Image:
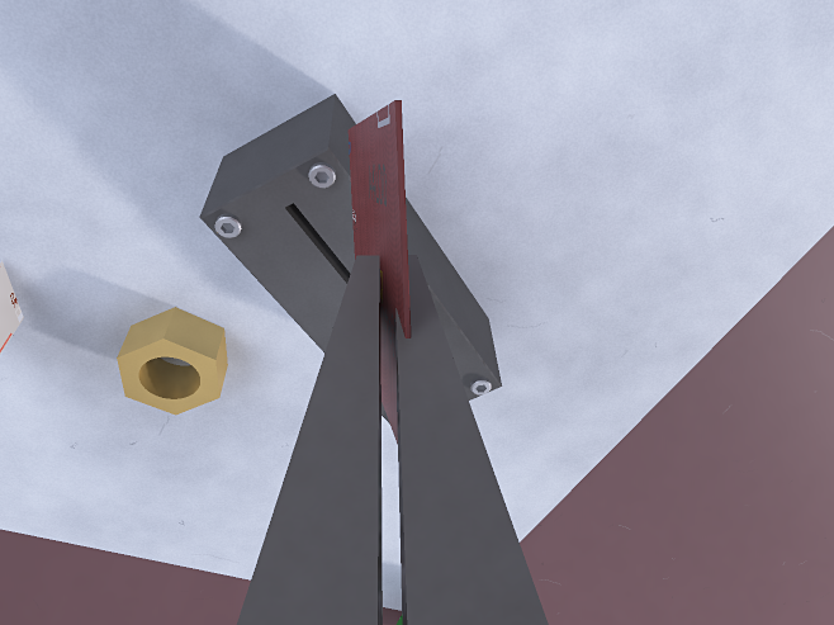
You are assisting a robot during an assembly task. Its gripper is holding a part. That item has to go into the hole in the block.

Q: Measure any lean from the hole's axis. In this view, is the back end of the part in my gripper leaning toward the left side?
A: No

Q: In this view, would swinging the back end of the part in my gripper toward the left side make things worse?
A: No

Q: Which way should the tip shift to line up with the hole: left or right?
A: Left

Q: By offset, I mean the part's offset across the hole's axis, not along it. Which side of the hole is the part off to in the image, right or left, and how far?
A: Right, 2 mm

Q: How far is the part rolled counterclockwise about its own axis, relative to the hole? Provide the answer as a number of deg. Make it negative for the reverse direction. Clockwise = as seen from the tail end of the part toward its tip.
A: -30.6

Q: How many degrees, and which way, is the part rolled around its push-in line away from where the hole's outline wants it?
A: 30.6° clockwise.

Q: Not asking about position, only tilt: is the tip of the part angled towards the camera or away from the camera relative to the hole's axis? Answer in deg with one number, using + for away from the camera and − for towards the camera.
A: 28.0

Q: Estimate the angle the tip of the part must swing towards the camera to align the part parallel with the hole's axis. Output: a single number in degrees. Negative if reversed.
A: 28.0

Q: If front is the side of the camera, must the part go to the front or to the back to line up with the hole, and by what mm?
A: To the back, 22 mm.

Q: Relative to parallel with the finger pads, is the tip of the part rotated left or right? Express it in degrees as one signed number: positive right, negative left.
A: -7.1

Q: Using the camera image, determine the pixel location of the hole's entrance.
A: (347, 276)

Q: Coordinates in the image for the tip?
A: (355, 236)

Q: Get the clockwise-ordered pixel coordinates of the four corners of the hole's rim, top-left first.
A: (284, 207), (293, 202), (401, 336), (392, 340)

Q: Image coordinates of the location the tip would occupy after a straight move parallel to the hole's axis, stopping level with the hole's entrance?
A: (356, 211)

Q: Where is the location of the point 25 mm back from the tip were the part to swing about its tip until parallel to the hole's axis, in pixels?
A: (352, 297)
